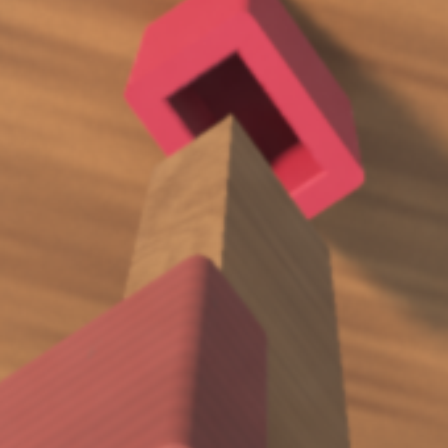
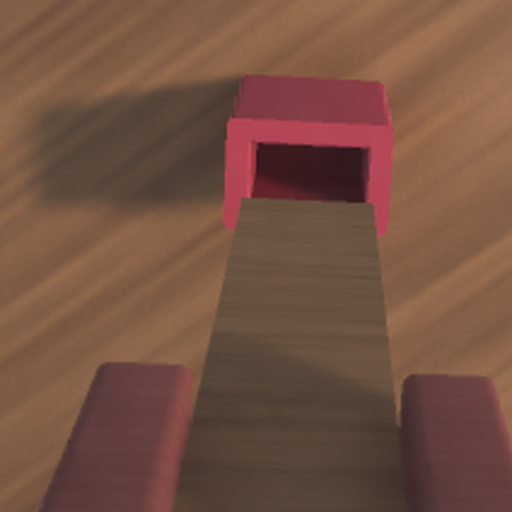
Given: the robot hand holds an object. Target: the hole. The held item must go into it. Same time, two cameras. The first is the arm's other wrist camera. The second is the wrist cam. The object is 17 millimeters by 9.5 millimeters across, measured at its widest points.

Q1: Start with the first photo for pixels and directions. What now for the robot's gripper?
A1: It's lined up and straight, so push it straight in.
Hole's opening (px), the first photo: (245, 136)
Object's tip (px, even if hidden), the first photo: (241, 206)
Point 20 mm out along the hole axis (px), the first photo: (242, 195)
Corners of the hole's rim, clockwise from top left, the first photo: (165, 100), (237, 52), (323, 172), (252, 219)
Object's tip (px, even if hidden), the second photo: (306, 233)
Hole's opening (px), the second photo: (308, 177)
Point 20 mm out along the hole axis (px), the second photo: (305, 223)
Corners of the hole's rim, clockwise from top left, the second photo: (251, 143), (368, 149), (364, 212), (248, 206)
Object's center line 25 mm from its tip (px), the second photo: (301, 312)
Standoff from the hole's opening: 23.8 mm
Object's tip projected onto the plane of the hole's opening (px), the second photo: (309, 178)
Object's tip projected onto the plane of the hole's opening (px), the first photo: (245, 135)
